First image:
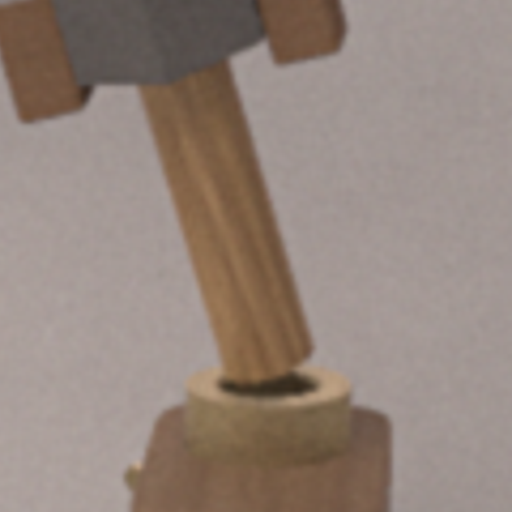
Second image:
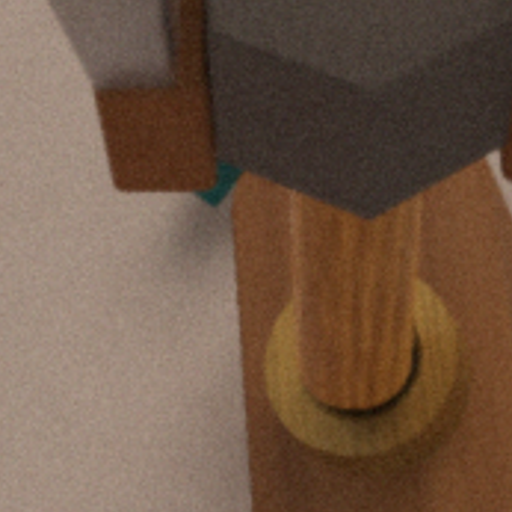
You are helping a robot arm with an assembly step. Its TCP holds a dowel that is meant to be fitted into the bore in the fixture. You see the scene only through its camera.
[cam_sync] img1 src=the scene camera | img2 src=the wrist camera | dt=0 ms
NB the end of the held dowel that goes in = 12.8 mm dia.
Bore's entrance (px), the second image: (359, 358)
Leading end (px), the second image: (353, 357)
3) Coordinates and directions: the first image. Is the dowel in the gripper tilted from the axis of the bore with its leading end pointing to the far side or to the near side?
Far side
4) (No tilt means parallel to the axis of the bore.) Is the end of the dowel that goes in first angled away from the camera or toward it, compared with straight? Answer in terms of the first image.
away
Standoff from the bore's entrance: 3.2 mm
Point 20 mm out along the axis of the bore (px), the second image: (311, 296)
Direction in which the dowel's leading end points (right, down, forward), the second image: [0.00, 0.61, 0.79]
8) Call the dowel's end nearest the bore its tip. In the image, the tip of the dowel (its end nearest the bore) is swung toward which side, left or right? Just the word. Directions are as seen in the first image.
right
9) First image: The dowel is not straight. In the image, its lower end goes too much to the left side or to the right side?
right
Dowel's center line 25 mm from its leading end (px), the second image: (355, 229)
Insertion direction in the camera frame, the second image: [0.25, 0.43, 0.87]
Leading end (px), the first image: (269, 359)
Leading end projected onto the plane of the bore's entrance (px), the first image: (269, 381)
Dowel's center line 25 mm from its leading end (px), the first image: (219, 194)
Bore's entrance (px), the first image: (268, 383)
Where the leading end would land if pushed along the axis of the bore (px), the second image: (360, 366)
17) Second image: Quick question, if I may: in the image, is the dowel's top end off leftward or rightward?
It is off 14.5° rightward.
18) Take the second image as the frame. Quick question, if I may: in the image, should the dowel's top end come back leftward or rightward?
It should come back 14.5° leftward.
